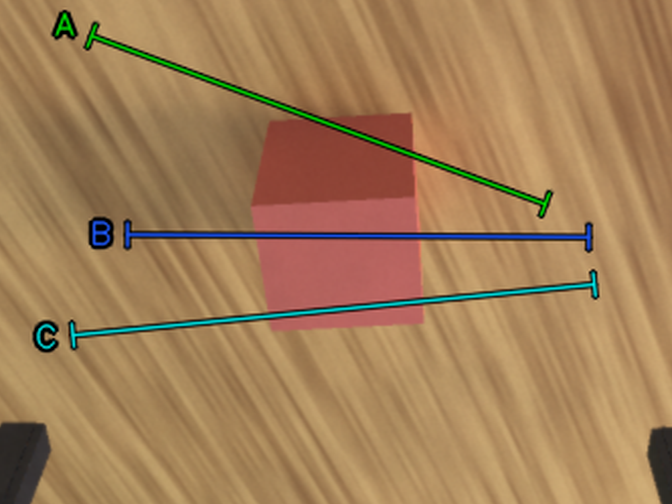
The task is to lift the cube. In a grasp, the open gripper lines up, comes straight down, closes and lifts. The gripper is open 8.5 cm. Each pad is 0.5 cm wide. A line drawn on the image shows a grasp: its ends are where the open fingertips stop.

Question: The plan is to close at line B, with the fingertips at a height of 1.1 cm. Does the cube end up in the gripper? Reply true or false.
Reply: true
